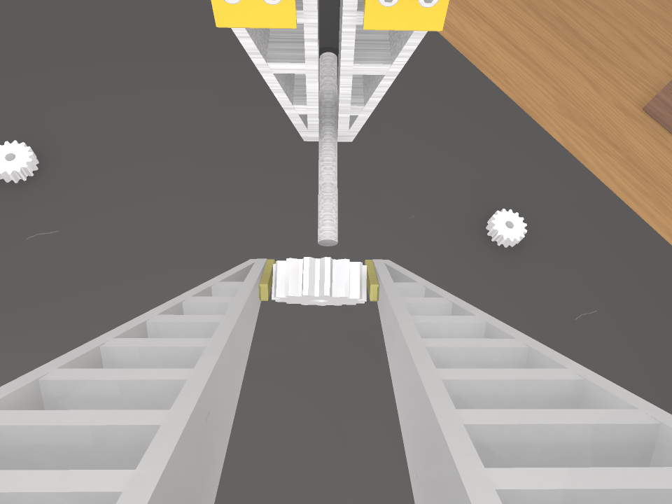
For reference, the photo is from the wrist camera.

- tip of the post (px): [327, 242]
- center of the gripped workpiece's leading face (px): [320, 265]
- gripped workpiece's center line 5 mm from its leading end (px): [319, 285]
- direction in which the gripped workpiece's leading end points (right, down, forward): [0.02, -0.98, 0.21]
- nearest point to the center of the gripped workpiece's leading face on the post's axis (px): [327, 266]
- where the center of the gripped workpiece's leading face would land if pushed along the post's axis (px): [320, 241]

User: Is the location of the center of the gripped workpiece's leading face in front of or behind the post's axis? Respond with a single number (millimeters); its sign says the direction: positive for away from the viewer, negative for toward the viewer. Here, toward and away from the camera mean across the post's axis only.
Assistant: -1

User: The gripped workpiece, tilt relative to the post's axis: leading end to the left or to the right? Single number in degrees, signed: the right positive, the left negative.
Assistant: 1.2

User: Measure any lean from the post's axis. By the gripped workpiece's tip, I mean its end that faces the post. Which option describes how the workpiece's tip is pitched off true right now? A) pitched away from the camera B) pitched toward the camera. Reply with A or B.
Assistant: B

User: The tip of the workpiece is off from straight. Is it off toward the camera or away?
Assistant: toward
